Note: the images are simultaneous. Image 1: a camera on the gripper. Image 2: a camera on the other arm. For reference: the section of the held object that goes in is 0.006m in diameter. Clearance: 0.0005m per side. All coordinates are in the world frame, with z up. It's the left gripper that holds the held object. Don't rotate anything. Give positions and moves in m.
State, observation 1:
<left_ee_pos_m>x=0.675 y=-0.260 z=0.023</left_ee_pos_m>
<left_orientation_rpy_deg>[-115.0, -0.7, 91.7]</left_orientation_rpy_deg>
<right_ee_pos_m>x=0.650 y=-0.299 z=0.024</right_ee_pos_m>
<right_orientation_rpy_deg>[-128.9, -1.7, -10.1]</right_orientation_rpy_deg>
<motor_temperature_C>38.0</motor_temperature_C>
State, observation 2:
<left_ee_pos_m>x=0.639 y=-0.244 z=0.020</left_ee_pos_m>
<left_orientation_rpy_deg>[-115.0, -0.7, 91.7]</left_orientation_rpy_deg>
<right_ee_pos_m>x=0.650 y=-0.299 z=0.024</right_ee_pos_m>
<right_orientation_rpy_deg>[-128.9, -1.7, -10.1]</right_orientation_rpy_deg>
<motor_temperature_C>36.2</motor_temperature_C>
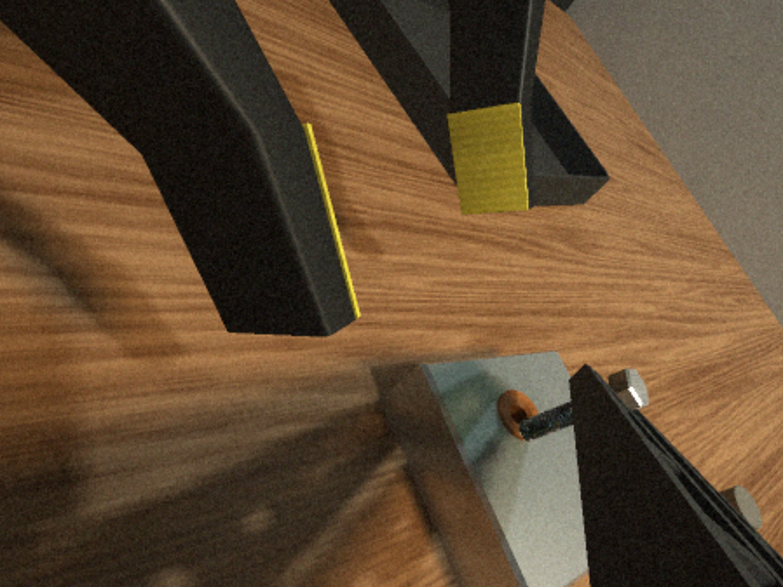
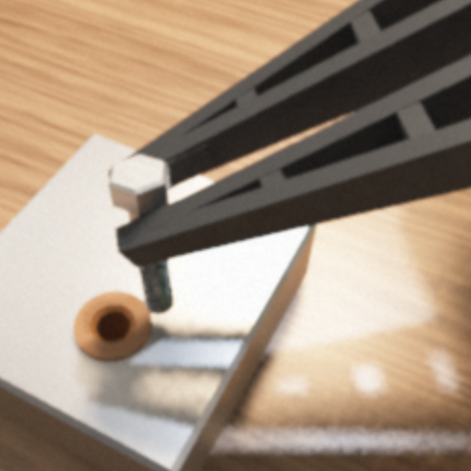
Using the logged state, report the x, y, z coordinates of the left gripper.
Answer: x=0.639 y=-0.244 z=0.020
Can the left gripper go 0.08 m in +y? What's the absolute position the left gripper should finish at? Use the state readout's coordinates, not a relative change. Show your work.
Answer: Now at x=0.639 y=-0.244 z=0.020
Move by x=0.000 y=0.080 z=0.000
x: 0.639 + 0.000 = 0.639
y: -0.244 + 0.080 = -0.164
z: 0.020 + 0.000 = 0.020
Answer: x=0.639 y=-0.164 z=0.020
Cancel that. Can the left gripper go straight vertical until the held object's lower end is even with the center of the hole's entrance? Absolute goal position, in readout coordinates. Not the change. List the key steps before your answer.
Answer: Now at x=0.639 y=-0.244 z=0.020
Move by x=0.000 y=0.000 z=-0.004
x: 0.639 + 0.000 = 0.639
y: -0.244 + 0.000 = -0.244
z: 0.020 - 0.004 = 0.016
Answer: x=0.639 y=-0.244 z=0.016
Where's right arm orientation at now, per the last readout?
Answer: [-128.9, -1.7, -10.1]
